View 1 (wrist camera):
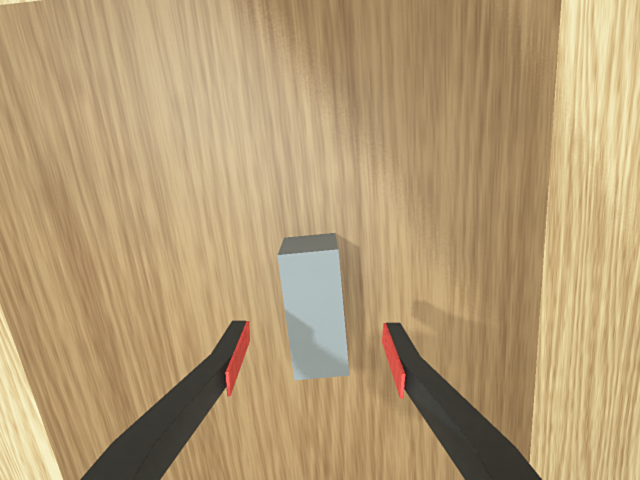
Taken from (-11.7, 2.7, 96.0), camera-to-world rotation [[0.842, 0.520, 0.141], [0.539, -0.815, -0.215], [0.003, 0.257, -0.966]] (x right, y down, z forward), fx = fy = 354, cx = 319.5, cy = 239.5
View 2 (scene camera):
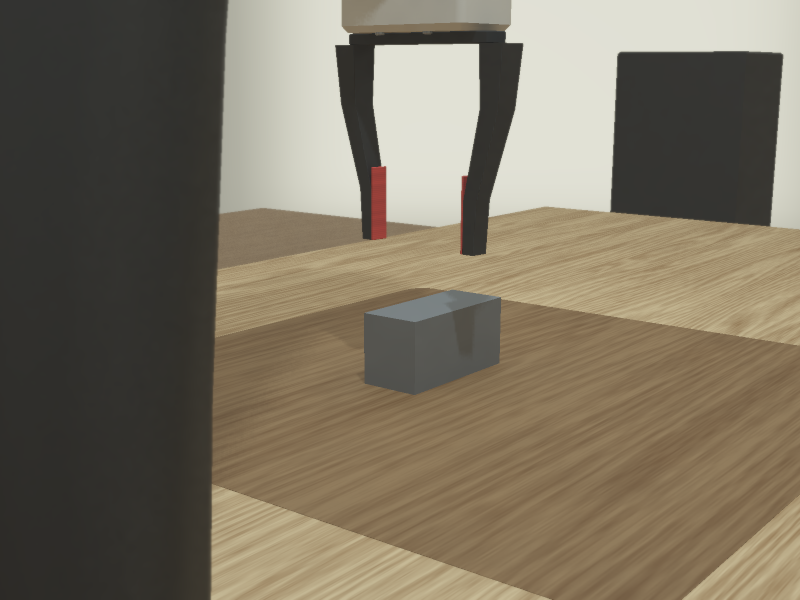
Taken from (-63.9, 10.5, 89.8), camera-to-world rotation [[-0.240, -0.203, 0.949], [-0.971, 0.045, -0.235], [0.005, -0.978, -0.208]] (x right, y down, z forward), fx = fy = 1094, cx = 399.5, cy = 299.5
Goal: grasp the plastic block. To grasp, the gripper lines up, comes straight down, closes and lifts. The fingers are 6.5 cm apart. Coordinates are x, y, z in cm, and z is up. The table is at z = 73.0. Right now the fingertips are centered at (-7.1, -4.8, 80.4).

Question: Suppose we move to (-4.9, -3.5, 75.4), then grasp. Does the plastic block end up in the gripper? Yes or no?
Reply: No

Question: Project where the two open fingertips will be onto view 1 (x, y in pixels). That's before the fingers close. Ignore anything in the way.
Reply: (304, 291) and (408, 293)

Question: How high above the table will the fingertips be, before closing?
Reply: 2.4 cm

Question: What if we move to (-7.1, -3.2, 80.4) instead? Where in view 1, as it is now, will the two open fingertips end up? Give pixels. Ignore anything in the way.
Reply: (266, 305) and (401, 307)

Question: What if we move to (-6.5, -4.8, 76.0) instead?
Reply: (272, 299) and (378, 300)
